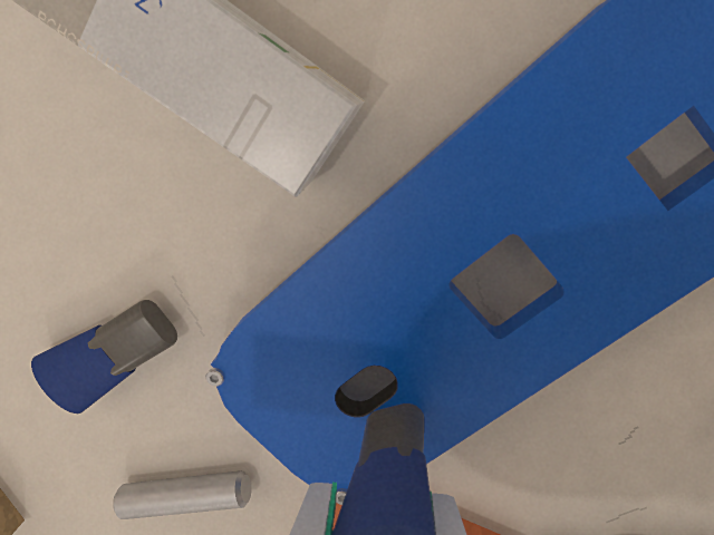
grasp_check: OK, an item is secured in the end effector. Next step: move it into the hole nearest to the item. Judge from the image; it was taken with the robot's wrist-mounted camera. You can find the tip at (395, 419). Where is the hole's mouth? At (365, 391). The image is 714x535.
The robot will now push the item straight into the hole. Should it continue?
Not yet. Turn the item 22 degrees counterclockwise, as seen from its back end. Shift the item 0.75 cm left and 0.62 cm closer to the camera. Then push it straight in.
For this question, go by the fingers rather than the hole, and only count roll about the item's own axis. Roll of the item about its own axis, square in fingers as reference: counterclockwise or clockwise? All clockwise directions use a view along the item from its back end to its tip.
Counterclockwise
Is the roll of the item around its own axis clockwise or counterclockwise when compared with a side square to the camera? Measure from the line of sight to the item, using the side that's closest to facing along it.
Counterclockwise
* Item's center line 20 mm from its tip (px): (388, 479)
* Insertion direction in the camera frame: [0.11, -0.34, 0.94]
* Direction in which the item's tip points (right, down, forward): [0.14, -0.33, 0.93]
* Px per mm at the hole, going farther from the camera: 3.7
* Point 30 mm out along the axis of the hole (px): (350, 485)
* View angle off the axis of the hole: 33 degrees
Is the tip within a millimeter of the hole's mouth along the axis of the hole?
Yes
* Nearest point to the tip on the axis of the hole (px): (365, 392)
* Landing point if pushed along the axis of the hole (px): (395, 418)
